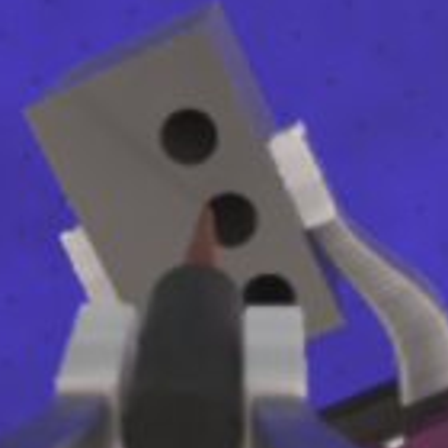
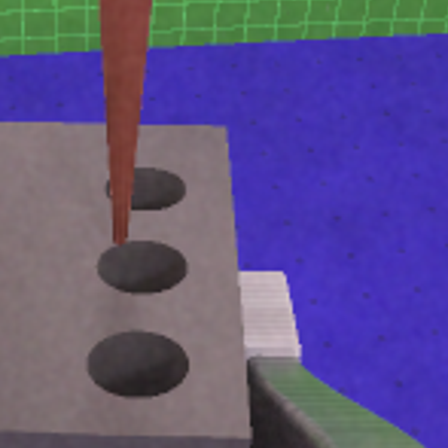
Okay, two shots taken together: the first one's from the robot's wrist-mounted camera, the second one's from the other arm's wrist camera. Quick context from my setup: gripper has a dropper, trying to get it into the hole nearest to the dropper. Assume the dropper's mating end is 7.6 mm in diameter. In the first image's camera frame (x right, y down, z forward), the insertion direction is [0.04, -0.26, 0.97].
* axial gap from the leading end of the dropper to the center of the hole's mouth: 1 mm

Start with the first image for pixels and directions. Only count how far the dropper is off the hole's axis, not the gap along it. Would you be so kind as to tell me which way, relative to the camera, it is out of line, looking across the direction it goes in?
Toward the camera

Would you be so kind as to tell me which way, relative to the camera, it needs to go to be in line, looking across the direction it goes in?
Away from the camera
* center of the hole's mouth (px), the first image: [229, 220]
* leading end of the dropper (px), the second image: [120, 240]
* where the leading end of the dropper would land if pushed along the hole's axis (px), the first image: [207, 208]
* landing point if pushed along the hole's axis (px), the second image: [120, 247]
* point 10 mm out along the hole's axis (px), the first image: [227, 237]
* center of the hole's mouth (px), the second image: [142, 266]
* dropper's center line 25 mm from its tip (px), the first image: [201, 255]

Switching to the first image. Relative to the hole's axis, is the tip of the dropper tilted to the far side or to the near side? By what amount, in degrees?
0°

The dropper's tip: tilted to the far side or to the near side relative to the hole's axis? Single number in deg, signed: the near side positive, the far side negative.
0
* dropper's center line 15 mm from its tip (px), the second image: [122, 124]
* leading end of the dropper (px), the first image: [207, 209]
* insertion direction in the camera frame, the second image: [0.00, 0.89, 0.46]

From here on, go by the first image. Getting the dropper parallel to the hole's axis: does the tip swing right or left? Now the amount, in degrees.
1° right

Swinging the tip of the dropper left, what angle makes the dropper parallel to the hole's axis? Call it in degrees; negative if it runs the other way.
-1
